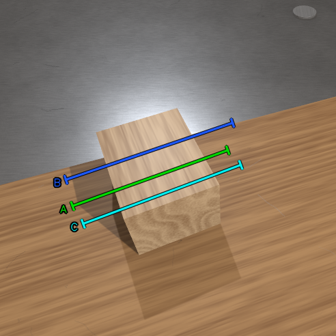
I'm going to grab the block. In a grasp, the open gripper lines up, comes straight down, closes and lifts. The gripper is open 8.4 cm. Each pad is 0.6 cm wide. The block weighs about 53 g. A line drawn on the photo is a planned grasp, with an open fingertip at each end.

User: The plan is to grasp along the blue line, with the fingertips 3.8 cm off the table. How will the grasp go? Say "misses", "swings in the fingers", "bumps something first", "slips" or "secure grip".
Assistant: misses
